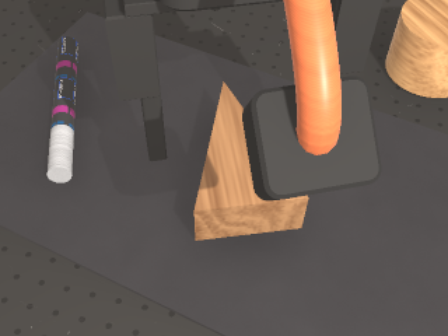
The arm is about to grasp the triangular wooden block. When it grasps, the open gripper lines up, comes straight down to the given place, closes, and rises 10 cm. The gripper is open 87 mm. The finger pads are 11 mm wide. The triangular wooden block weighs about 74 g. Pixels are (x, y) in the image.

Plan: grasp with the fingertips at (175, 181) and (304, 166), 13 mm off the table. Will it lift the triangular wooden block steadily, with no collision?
Yes.
